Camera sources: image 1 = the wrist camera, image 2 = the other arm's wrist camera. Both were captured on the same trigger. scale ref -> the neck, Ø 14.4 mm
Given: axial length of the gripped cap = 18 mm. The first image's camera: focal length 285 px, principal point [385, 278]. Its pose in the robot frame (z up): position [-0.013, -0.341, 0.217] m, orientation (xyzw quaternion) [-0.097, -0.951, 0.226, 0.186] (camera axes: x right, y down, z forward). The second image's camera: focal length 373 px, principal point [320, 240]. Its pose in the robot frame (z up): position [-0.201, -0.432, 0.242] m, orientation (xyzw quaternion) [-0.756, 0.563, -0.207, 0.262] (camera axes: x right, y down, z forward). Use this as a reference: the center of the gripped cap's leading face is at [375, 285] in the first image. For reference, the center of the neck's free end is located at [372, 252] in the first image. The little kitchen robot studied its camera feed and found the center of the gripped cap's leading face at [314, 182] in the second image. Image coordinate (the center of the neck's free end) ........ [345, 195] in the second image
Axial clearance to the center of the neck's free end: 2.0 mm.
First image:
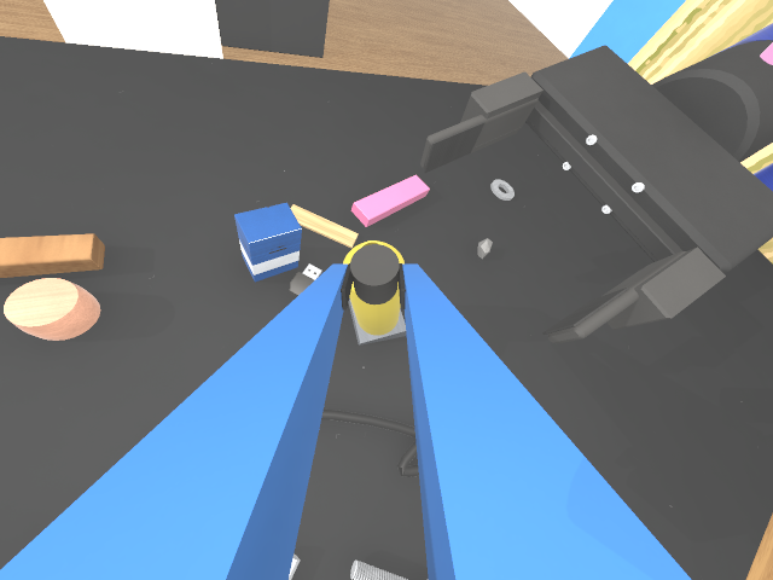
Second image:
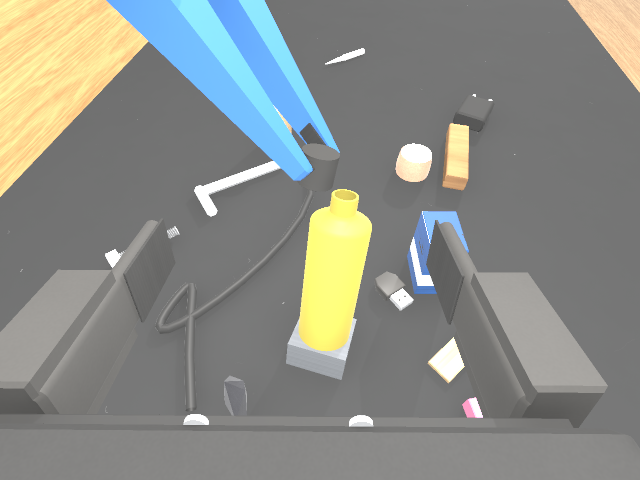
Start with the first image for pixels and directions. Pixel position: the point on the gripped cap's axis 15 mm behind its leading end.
[374, 267]
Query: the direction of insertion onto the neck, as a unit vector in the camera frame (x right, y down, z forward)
[0.00, 0.41, 0.91]
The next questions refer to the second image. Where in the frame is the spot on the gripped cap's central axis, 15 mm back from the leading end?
[320, 156]
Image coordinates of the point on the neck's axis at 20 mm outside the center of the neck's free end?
[351, 158]
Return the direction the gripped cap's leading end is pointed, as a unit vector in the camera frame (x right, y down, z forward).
[-0.19, 0.79, 0.58]
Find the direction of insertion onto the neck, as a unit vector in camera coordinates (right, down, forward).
[-0.11, 0.83, 0.54]
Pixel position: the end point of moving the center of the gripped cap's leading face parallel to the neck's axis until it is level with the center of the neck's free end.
[314, 186]
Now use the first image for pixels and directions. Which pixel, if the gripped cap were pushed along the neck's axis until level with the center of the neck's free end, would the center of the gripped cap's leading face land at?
[376, 287]
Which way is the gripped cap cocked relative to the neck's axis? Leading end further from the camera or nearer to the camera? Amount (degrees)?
Nearer, 6°
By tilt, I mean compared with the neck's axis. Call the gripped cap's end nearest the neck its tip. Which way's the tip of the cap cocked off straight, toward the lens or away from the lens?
Toward
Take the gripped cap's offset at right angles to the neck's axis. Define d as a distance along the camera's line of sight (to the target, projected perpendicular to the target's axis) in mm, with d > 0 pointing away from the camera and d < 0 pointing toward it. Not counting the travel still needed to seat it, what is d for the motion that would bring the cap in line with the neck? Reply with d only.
17.9
